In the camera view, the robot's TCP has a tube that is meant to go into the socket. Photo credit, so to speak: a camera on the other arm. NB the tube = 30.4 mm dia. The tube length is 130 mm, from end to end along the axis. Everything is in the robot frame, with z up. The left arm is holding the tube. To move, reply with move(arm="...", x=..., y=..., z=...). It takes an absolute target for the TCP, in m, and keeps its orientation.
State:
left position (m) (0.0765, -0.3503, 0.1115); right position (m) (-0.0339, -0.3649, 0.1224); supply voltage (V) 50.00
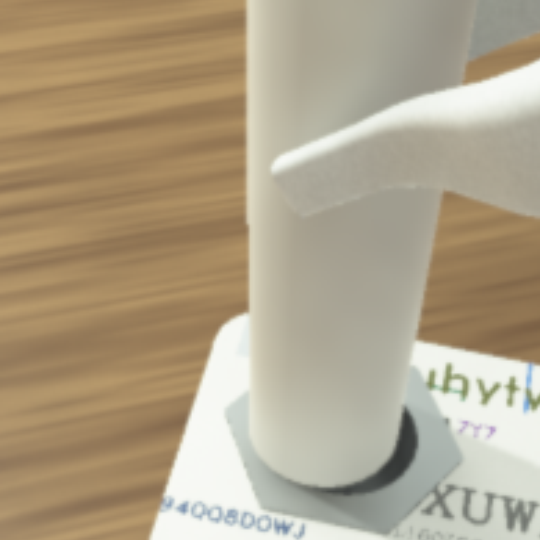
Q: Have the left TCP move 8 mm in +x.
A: move(arm="left", x=0.0845, y=-0.3503, z=0.1115)
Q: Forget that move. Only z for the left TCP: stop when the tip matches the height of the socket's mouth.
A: move(arm="left", x=0.0765, y=-0.3503, z=0.1104)
